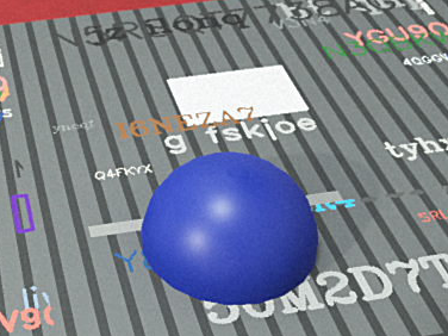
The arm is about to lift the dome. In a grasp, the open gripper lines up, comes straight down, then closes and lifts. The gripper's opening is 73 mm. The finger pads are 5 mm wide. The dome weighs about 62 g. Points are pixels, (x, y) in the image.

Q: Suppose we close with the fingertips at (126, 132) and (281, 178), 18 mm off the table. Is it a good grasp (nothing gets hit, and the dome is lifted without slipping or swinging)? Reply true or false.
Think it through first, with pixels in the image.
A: Way in: a finger hits the dome at (282, 171).
Answer: false
